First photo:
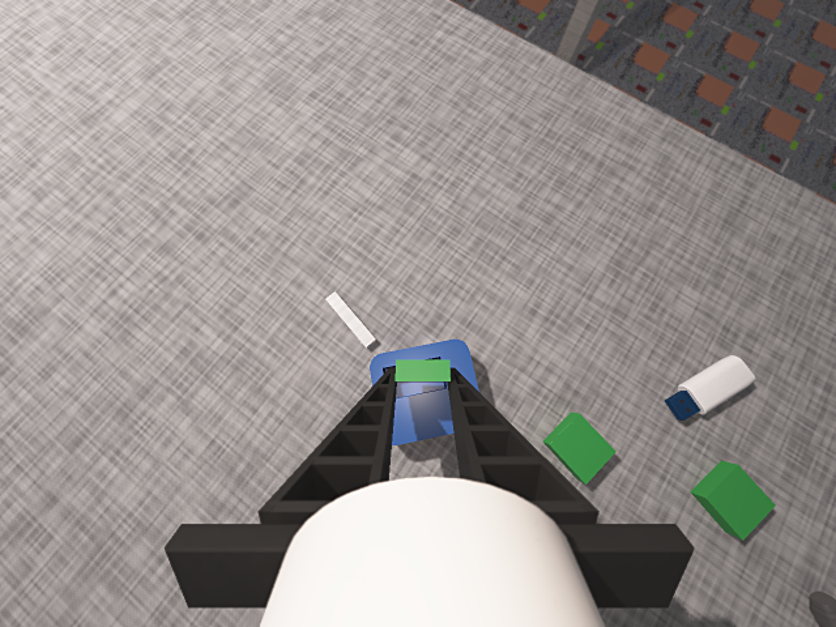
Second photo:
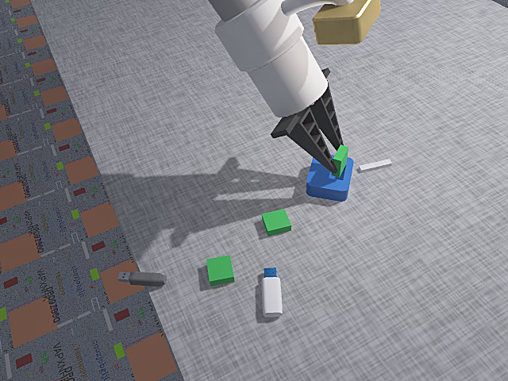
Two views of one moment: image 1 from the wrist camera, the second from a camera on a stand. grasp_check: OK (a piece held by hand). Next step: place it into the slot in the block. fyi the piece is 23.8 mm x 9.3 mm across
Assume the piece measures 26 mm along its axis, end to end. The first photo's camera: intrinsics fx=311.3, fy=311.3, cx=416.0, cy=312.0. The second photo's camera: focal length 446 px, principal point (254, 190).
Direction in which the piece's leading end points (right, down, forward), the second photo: [0.06, 0.66, 0.75]
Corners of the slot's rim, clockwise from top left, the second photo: (332, 158), (346, 161), (343, 180), (327, 178)
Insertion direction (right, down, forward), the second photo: [0.05, 0.67, 0.74]
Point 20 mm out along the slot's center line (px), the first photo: (414, 377)
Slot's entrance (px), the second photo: (337, 169)
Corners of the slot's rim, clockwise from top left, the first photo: (382, 368), (440, 356), (447, 388), (387, 400)
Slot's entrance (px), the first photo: (414, 378)
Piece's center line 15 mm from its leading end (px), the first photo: (422, 371)
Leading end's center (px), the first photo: (421, 372)
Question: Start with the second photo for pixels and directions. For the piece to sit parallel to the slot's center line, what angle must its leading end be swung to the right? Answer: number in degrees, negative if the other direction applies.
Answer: 0
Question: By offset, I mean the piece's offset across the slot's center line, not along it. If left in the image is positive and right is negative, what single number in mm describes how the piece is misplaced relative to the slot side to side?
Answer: -2 mm
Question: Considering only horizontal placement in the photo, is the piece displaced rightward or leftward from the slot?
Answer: It's displaced rightward.
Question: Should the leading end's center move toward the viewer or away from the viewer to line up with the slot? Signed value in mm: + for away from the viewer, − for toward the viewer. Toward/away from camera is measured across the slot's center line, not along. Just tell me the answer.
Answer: 4
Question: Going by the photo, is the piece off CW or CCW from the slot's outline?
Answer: It's off 11° CW.
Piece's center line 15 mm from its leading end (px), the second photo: (340, 159)
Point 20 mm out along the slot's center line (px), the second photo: (339, 156)
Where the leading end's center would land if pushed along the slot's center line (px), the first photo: (421, 373)
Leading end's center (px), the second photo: (338, 169)
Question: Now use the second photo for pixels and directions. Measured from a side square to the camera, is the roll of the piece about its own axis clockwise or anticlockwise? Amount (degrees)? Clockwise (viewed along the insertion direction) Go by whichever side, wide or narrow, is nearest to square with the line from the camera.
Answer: 15° clockwise
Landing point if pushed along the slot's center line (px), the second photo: (338, 172)
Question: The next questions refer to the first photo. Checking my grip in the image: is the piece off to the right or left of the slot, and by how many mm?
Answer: Right, 4 mm
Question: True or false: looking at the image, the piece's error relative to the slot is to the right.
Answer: True
